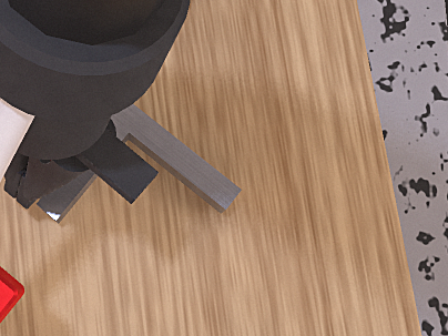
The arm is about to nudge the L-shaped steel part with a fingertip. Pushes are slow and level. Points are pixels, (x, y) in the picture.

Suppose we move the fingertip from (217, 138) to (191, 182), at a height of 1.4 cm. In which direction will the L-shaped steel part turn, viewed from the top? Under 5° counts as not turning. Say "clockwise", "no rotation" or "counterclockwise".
clockwise
